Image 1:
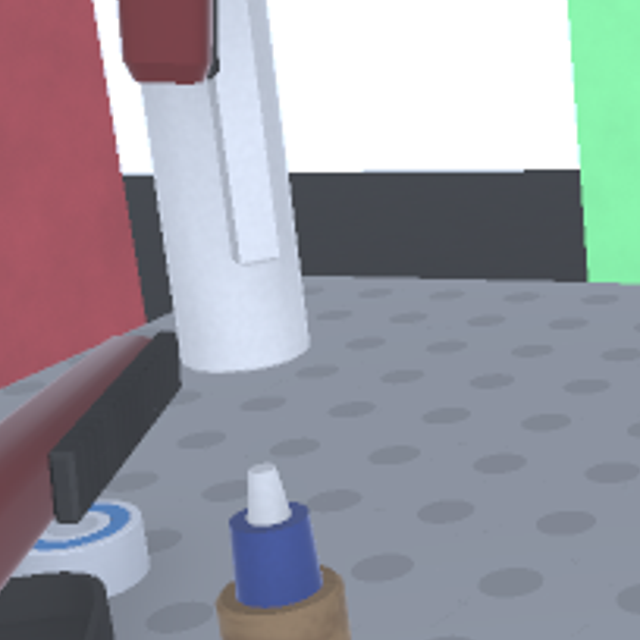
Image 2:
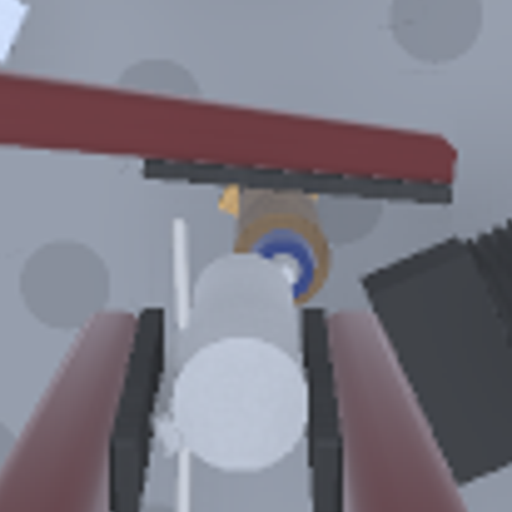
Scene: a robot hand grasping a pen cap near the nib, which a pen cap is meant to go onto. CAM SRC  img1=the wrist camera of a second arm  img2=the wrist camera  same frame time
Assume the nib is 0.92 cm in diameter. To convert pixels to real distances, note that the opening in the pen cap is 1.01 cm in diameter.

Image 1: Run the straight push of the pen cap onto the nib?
Not yet. Shift the pen cap 5.3 mm away from the camera. Then slide it straight on.
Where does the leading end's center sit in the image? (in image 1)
(246, 354)
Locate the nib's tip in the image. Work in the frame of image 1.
(262, 468)
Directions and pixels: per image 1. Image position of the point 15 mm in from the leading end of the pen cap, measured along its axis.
(225, 204)
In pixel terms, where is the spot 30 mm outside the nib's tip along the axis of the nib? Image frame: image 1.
(220, 184)
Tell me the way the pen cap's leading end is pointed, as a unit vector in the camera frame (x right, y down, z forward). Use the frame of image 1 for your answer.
[0.07, 0.96, 0.27]
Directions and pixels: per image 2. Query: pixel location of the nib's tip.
(283, 277)
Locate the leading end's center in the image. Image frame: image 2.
(242, 301)
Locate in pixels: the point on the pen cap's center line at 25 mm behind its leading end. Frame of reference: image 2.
(242, 343)
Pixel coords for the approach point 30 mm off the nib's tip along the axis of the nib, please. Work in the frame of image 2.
(287, 318)
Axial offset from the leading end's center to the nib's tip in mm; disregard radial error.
13.9 mm
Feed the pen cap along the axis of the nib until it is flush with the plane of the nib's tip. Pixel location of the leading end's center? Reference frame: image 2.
(243, 283)
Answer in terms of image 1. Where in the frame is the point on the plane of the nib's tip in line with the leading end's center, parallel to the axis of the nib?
(265, 485)
